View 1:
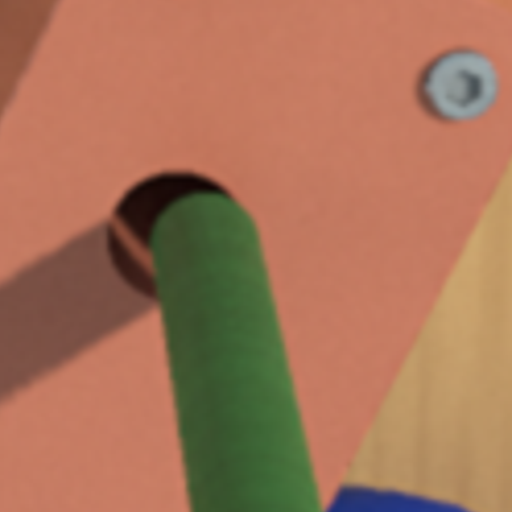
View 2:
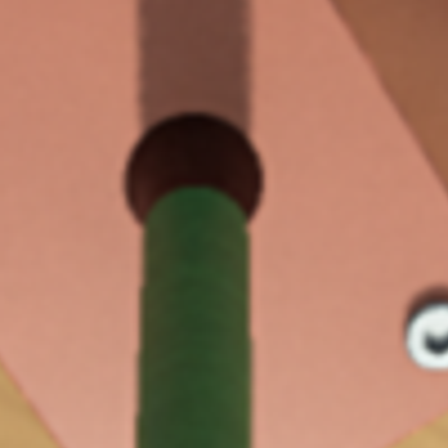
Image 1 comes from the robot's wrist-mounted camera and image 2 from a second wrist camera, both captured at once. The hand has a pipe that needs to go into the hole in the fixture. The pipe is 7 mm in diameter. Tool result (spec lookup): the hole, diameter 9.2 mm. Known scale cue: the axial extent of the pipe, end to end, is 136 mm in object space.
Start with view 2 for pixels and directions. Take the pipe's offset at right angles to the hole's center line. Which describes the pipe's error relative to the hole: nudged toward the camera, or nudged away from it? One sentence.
It's nudged away from the camera.

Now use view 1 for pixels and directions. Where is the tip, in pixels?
(205, 245)

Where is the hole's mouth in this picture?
(177, 237)

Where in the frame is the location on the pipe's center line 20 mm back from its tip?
(228, 362)

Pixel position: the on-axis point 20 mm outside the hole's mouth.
(189, 349)

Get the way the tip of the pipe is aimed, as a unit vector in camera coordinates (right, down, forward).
[-0.13, -0.38, 0.92]

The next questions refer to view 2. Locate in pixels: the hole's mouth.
(193, 182)

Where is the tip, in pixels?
(195, 240)

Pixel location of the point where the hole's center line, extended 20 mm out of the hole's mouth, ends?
(198, 307)

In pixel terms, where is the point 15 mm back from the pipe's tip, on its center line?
(195, 339)

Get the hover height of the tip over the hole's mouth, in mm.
4.7

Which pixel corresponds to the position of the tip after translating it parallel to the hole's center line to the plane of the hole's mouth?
(194, 212)

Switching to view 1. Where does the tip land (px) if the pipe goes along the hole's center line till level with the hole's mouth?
(202, 221)

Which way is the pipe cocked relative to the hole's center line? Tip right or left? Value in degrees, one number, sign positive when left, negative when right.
1

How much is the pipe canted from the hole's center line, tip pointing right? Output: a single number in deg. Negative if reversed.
-1
